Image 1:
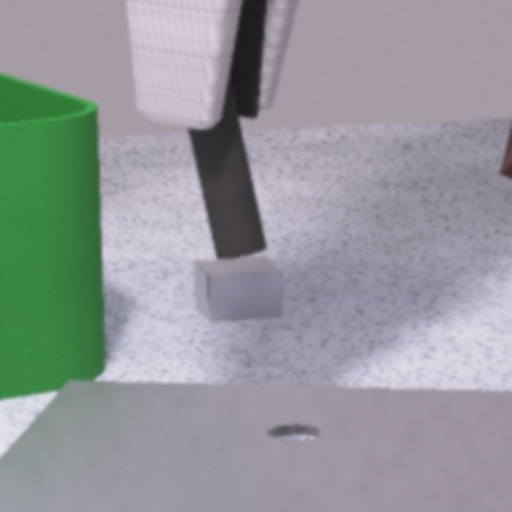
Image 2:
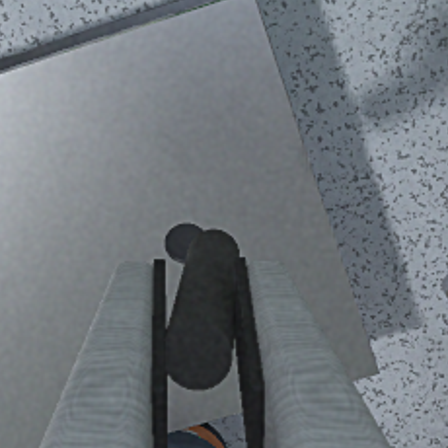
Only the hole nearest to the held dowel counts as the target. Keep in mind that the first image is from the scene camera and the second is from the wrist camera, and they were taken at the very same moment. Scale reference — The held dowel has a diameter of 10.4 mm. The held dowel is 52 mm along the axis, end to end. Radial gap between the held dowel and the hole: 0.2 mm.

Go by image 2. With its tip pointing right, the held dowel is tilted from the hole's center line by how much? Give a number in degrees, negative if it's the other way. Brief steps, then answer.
Tip at (213, 254)
50 mm back along its center line: (197, 350)
If it were straight, that would be at (219, 408)
The difference has a component of 21.8 px left
At about 6.74 px/mm, that's 21.8 / 6.74 = 3.2 mm
Its back end leans asin(3.2 / 50) = 4° that way, so its tip points right
=> 4
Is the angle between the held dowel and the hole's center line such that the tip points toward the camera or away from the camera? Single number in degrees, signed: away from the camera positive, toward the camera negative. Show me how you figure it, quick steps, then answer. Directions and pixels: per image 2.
If it were straight, the held dowel would be seen about 27° from end-on
It's seen about 16° from end-on
Its back end leans 27 - 16 = 11° toward the camera, so its tip points away from the camera
=> 11
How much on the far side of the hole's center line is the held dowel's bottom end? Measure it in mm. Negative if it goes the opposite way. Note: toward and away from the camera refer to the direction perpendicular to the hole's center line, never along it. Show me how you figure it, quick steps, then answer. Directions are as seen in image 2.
Image 2: tip at (213, 254), hole at (186, 243)
Image 1: tip at (241, 252), hole at (294, 432)
Let g be the gap along the axis, d the offset away from image 2's camera, and s the offset to the right in image 2
s ≈ 5.9 mm
In image 2 it looks 1.9 mm out along the axis: 0.44 g + 0.9 d - 0.03 s = 1.9
In image 1 it looks 35.6 mm out along the axis: 0.96 g - 0.13 d + 0.26 s = 35.6
Solving: g = 33.6 mm, d = -14.1 mm
=> -14.1
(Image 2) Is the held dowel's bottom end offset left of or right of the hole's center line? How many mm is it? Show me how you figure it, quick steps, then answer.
Tip at (213, 254), hole at (186, 243)
Gap along the axis ≈ 33.7 mm
Pushed straight in, it lands at (211, 189)
Its miss has a component of 24.9 px right
Scale that way ≈ 4.2 px/mm
Offset = 24.9 / 4.2 = 5.9 mm
=> Right, 5.9 mm
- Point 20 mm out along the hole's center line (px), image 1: (292, 333)
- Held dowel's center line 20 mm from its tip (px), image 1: (220, 155)
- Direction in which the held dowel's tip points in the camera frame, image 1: [0.21, 0.97, 0.12]
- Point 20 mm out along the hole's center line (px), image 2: (185, 284)
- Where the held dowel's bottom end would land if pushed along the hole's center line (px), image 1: (245, 416)
